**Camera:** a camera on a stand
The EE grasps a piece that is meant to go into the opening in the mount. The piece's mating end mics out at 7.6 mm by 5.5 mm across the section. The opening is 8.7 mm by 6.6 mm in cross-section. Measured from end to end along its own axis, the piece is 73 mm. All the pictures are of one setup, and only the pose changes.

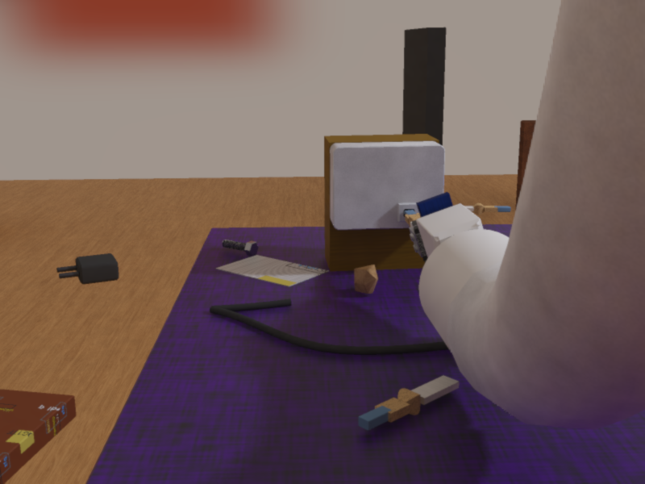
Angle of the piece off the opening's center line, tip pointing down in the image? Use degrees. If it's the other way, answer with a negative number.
2
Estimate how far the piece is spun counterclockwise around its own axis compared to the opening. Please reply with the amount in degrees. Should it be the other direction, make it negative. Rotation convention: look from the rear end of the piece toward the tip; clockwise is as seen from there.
5
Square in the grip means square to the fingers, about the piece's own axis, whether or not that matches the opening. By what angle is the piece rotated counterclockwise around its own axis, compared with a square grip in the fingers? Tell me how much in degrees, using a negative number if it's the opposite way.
-13
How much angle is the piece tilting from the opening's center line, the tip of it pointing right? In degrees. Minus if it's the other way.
2
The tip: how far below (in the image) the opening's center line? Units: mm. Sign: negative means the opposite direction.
0.2

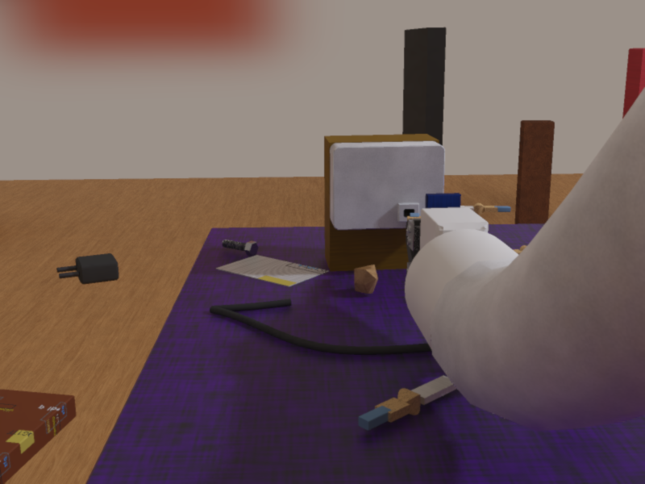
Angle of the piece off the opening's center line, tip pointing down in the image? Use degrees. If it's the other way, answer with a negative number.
3
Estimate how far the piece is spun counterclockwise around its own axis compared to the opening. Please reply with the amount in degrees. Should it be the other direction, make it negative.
0
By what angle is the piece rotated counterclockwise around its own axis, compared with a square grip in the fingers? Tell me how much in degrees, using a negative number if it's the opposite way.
0
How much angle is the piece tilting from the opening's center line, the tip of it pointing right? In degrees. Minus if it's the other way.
12
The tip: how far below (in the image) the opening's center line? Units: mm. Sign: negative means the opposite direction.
0.1

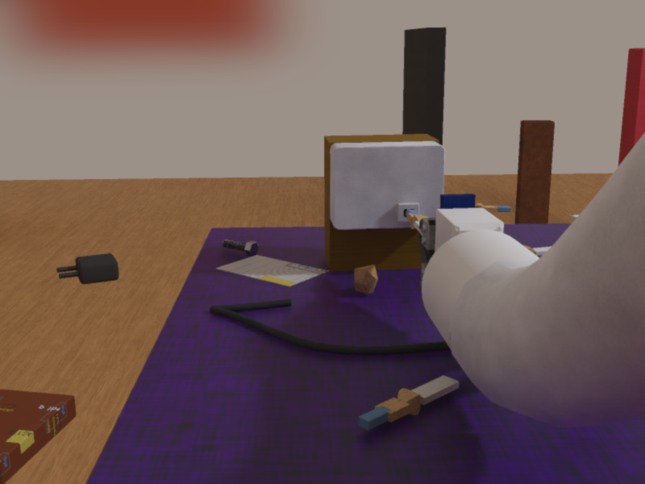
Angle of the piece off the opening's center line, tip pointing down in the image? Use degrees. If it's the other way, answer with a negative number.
0
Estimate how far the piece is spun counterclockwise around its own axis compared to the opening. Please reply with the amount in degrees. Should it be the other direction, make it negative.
-10
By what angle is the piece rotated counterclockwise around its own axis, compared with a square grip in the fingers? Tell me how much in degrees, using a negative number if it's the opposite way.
-10
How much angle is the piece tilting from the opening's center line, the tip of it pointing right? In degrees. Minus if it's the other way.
0
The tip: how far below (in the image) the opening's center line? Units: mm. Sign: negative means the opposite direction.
-1.5

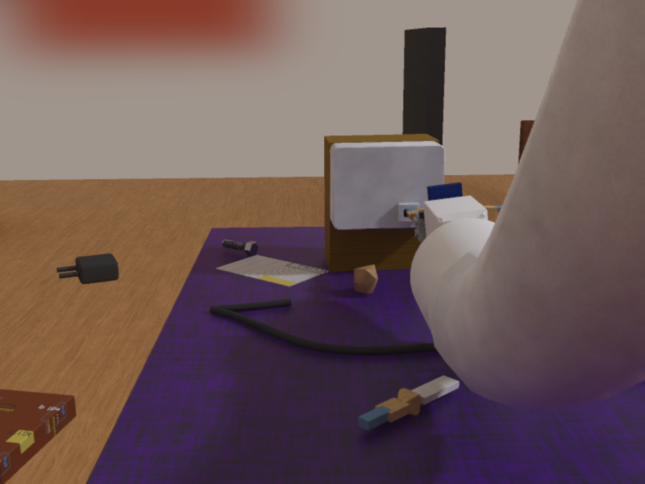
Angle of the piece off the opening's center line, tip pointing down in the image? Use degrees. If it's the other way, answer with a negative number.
4
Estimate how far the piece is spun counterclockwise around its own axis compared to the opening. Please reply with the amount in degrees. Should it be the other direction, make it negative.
17
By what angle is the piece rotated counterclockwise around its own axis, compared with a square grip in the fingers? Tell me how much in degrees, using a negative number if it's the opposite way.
11
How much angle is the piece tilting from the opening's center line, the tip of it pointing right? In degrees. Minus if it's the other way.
0
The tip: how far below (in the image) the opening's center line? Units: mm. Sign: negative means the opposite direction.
-3.6

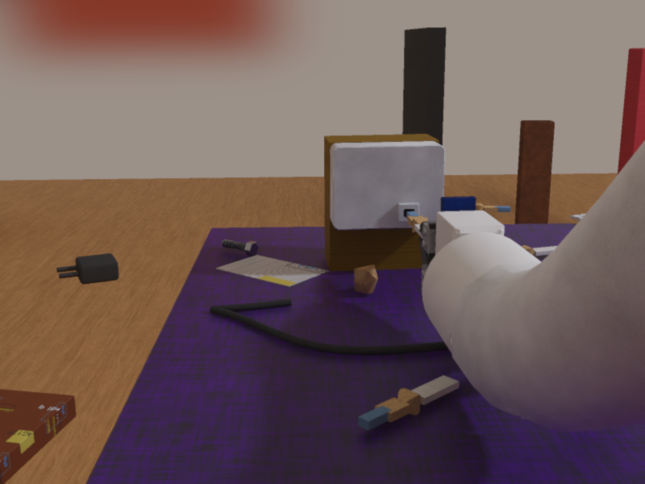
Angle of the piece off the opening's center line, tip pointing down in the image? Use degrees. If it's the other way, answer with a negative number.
0
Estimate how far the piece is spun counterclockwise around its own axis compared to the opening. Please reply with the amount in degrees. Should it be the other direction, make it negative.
0
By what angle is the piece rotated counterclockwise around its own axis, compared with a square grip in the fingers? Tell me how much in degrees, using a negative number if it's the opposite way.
0
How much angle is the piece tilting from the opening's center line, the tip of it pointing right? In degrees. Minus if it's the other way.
0
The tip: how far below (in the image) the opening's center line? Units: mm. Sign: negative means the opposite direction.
0.0

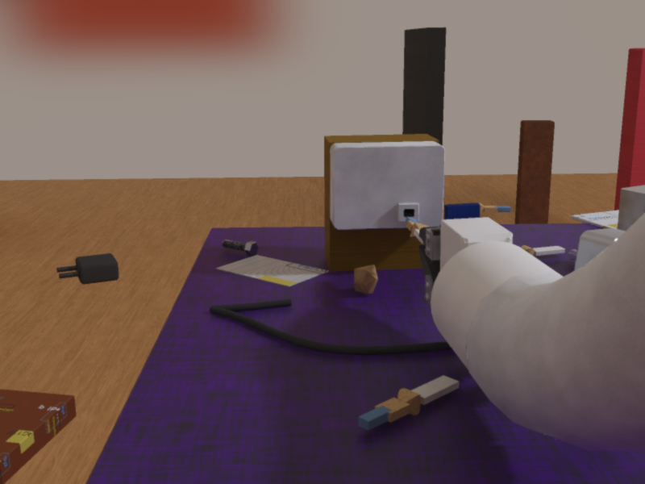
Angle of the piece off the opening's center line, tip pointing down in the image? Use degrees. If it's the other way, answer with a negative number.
0
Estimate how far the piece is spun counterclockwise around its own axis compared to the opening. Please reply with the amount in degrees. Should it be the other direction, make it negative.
-17
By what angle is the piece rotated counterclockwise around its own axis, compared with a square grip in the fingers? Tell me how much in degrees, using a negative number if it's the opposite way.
-18
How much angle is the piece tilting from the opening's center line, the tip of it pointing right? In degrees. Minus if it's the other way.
0
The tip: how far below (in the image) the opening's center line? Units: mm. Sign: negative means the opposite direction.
2.4

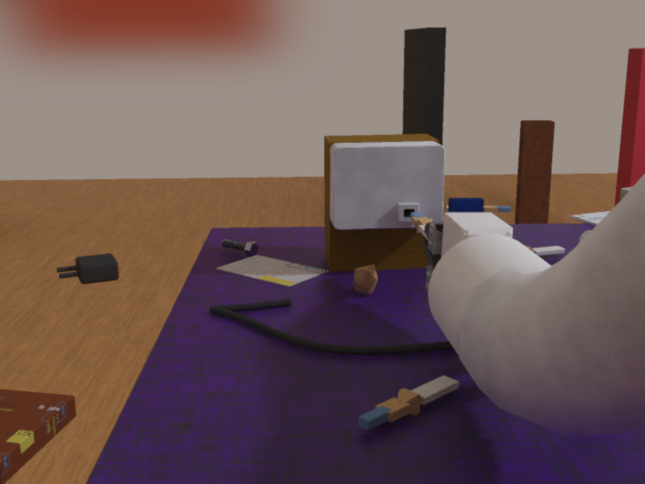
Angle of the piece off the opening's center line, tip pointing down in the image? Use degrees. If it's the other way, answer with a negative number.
0
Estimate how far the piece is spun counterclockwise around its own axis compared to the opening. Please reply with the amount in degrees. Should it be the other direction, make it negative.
-2
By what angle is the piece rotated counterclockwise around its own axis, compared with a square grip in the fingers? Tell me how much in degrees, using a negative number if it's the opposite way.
0
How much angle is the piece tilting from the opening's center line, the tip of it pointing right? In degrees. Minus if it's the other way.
0
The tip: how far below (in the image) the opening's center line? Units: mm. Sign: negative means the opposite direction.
0.2

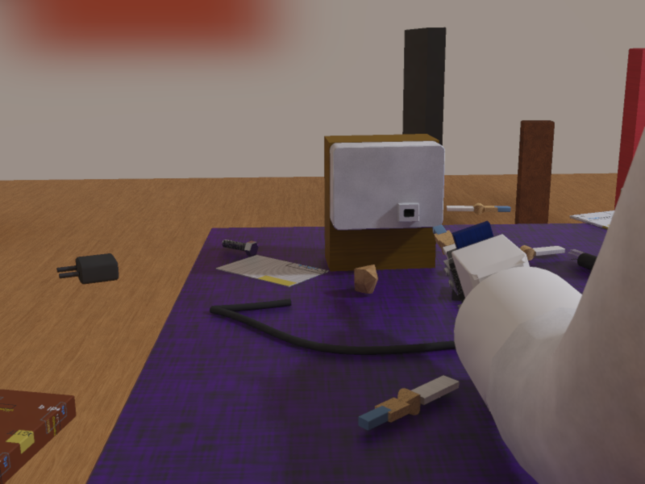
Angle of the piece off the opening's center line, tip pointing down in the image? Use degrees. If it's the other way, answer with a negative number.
-4
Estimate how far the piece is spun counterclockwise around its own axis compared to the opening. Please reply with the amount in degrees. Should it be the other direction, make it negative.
15
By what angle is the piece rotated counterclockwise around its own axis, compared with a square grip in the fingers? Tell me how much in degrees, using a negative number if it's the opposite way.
-4
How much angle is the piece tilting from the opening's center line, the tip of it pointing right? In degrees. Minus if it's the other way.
1
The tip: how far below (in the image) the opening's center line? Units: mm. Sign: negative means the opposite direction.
-1.7
